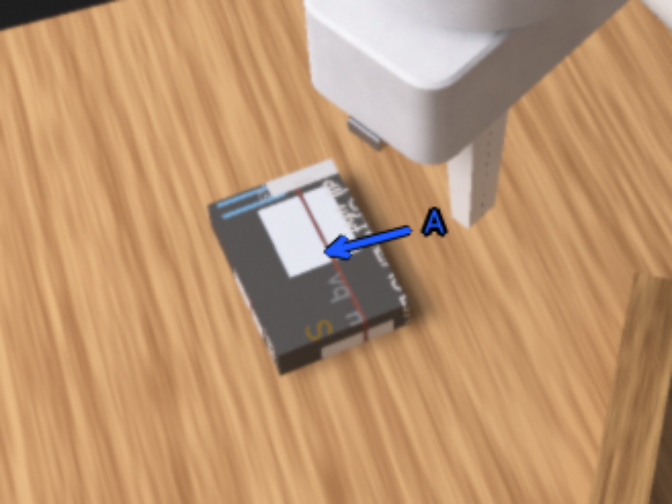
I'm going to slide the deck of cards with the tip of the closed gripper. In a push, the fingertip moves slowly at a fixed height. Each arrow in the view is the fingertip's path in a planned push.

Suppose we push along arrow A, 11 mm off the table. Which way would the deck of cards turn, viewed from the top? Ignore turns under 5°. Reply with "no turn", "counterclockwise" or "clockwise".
no turn
